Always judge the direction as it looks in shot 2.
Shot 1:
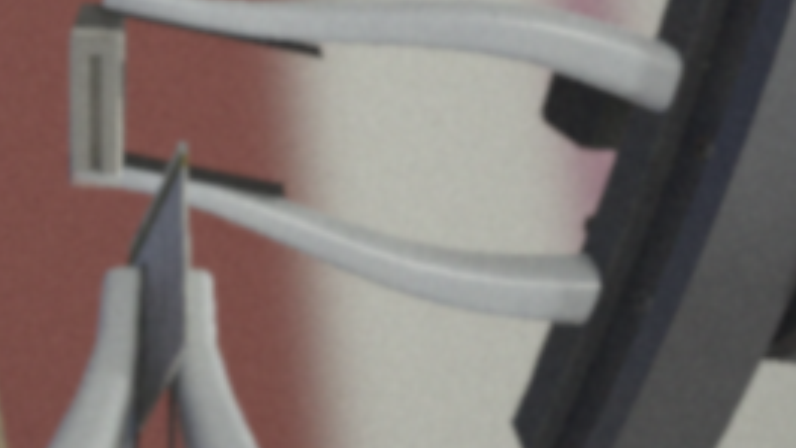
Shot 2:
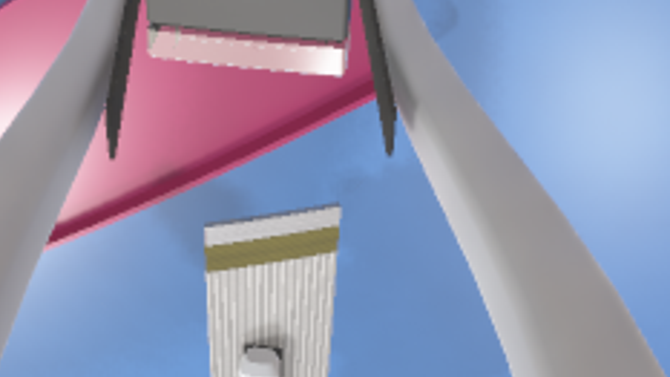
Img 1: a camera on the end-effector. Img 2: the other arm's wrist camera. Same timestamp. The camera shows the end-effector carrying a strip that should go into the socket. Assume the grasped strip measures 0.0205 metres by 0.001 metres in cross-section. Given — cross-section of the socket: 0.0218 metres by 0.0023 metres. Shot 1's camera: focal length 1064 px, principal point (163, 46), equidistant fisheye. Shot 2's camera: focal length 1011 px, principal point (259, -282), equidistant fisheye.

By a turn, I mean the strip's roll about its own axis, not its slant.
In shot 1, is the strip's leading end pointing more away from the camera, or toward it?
Away
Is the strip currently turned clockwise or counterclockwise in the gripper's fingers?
Counterclockwise
